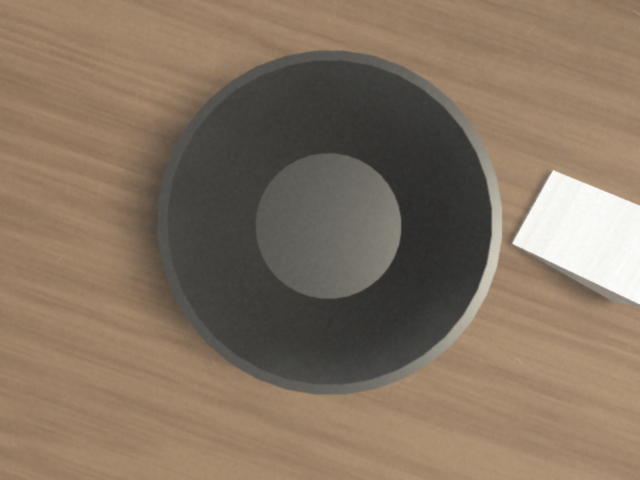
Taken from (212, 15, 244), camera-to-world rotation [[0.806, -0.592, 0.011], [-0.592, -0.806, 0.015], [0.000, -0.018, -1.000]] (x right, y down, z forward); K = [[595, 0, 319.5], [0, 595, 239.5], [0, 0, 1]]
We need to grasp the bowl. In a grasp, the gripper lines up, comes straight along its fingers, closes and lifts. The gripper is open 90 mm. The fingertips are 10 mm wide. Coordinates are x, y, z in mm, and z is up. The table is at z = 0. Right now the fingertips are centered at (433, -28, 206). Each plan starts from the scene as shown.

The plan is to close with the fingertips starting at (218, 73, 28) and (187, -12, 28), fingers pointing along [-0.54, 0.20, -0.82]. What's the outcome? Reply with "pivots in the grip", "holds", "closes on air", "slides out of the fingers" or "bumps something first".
bumps something first

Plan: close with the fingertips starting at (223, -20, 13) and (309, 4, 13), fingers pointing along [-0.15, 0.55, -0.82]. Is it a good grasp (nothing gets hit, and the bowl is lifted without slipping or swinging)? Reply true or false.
false
